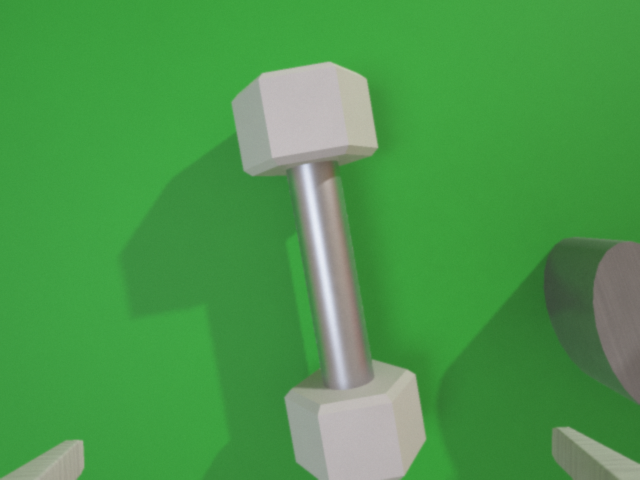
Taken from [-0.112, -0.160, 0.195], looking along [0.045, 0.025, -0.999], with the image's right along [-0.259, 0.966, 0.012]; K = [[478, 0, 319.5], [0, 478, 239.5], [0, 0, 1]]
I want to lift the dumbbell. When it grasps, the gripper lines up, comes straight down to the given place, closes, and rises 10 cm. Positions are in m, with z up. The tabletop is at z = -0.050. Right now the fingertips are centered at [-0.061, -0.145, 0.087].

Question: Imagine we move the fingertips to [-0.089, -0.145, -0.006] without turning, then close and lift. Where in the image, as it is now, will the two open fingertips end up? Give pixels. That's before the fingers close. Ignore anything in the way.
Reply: [206, 282] and [460, 276]

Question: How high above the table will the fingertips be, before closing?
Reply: 0.044 m

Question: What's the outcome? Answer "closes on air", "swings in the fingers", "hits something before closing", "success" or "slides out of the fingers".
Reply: closes on air

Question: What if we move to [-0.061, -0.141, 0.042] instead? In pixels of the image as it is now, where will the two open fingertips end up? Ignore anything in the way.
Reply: [161, 387] and [493, 379]

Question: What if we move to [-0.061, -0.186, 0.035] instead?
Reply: [37, 346] and [357, 338]

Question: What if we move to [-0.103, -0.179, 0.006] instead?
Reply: [122, 228] and [396, 222]
